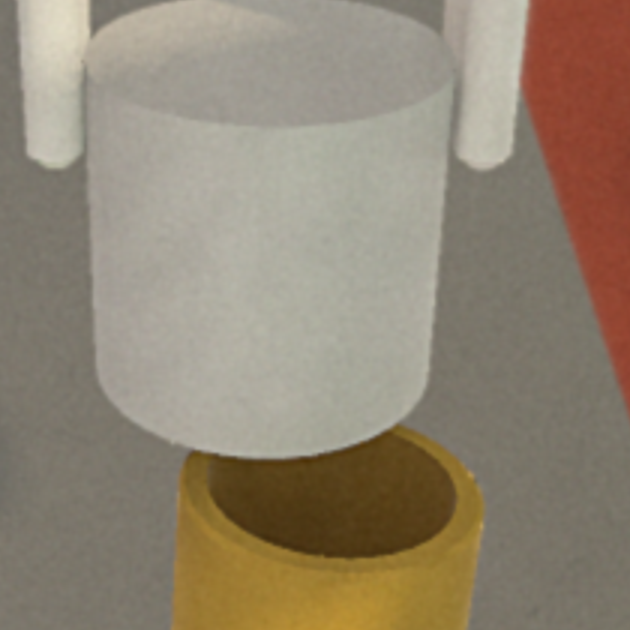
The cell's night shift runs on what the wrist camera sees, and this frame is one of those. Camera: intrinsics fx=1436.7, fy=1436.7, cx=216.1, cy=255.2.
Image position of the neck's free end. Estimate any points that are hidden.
(331,483)
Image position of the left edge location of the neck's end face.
(185,469)
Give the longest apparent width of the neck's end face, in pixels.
294
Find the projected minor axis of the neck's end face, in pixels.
162
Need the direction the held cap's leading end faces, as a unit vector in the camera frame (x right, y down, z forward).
[0.00, 0.88, 0.48]
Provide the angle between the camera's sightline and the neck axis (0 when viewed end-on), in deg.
57
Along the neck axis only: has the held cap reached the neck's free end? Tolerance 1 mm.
No
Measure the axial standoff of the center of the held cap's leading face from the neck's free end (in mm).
5.0
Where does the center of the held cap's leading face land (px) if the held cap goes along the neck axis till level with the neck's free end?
(258,411)
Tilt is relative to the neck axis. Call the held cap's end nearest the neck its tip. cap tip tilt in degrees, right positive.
2
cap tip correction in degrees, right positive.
-2
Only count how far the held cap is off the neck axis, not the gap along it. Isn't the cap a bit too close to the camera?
No
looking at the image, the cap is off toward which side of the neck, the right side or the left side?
the left side
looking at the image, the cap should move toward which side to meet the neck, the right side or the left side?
the right side
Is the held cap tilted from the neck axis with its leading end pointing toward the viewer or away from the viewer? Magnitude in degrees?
5° away
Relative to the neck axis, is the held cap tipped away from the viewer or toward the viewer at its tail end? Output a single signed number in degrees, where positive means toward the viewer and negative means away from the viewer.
5
